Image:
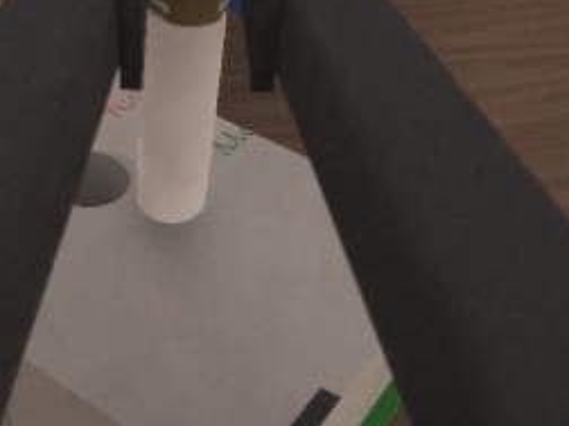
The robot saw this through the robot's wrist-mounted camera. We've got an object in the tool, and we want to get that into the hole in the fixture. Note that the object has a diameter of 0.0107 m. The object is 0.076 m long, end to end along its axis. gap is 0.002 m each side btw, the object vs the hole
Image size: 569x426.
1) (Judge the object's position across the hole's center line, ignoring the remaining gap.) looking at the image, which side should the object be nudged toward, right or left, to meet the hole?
left

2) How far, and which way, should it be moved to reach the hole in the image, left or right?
13.7 mm left

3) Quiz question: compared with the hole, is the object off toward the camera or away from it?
Toward it

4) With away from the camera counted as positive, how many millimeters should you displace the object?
9.2 mm

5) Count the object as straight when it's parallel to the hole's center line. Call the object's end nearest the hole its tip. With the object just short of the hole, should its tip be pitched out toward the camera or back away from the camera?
Out toward the camera

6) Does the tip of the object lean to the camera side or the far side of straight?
It leans to the far side, by 2°.
